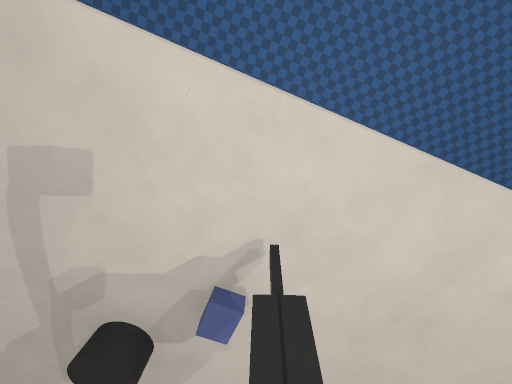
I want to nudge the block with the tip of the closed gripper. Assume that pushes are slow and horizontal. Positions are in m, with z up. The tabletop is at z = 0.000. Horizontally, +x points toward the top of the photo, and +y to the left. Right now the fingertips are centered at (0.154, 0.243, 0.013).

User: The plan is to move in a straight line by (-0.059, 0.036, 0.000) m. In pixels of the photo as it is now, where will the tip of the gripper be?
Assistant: (230, 307)

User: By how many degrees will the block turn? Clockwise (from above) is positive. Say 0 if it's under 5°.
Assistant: 0
